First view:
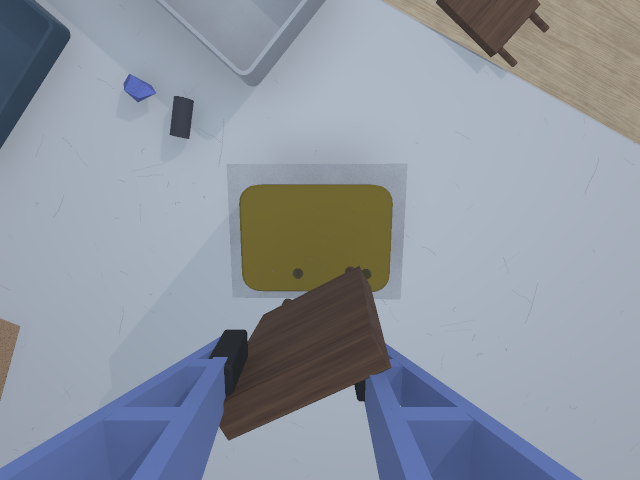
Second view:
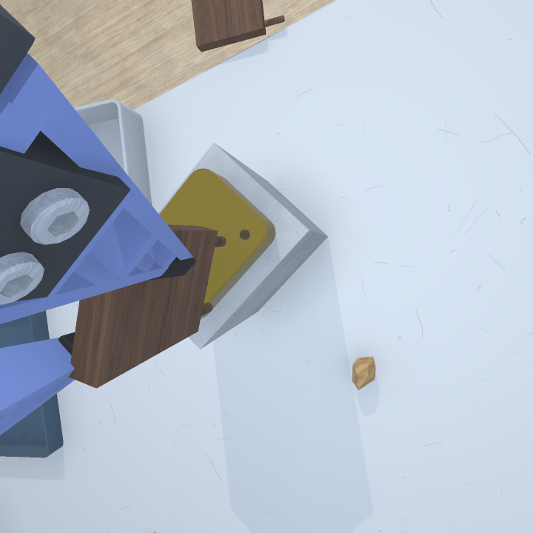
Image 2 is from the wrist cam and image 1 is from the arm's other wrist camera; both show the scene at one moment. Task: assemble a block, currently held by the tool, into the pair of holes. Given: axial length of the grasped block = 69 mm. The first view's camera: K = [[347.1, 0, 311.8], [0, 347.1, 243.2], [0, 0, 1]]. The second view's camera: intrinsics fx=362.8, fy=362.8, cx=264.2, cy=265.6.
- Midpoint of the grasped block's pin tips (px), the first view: (318, 287)
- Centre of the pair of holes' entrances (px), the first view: (331, 274)
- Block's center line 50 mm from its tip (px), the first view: (305, 345)
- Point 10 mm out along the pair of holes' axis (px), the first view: (332, 281)
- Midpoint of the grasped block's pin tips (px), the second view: (215, 274)
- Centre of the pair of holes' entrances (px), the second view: (223, 259)
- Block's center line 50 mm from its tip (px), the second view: (142, 294)
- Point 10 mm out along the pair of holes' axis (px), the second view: (214, 259)
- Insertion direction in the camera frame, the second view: [0.25, -0.05, 0.97]
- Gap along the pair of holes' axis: 7.1 mm
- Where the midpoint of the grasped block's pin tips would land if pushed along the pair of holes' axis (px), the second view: (221, 273)
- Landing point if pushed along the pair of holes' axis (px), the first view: (319, 281)
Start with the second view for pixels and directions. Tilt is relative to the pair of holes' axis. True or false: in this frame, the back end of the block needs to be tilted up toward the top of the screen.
True
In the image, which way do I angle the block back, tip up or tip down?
Tip down
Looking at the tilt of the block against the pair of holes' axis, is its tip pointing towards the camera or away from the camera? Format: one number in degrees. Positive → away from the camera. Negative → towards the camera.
-3
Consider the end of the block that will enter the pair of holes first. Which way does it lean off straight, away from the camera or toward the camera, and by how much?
Toward the camera, 3°
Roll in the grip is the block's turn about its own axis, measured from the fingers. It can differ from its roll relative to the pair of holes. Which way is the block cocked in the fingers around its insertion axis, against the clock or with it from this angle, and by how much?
Against the clock, 29°
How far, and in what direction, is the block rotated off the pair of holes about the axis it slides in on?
29 degrees counterclockwise
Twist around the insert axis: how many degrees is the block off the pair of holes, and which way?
29°, counterclockwise
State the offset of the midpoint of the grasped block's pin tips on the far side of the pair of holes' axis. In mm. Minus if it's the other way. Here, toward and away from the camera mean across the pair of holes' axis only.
1.9
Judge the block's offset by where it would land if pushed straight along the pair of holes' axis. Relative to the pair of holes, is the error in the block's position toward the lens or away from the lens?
Away from the lens
